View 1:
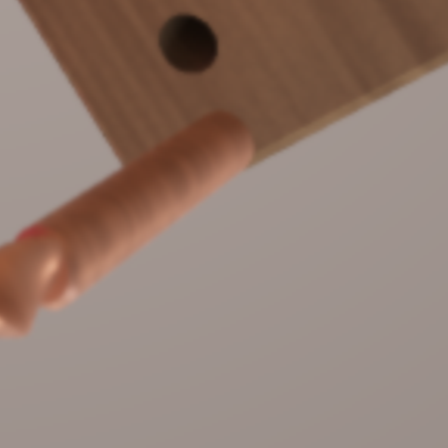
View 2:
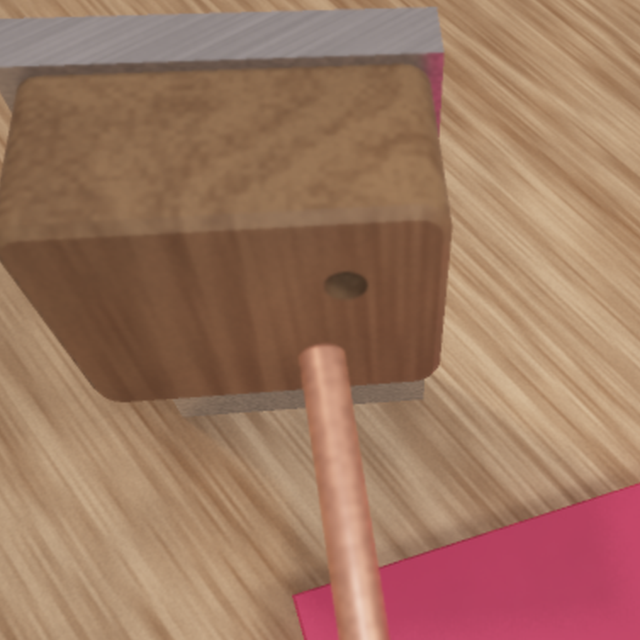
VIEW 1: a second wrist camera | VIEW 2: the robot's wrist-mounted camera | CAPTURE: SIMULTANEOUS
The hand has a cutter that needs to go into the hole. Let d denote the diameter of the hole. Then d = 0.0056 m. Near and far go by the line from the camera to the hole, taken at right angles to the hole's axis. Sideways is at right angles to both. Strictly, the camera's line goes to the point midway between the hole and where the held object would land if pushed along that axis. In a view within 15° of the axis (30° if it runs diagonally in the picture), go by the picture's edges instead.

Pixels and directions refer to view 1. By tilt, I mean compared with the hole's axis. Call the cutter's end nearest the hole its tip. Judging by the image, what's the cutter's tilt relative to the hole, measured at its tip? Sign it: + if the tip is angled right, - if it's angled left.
12°

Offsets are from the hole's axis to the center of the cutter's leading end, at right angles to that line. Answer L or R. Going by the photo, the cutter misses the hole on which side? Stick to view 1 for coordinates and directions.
R
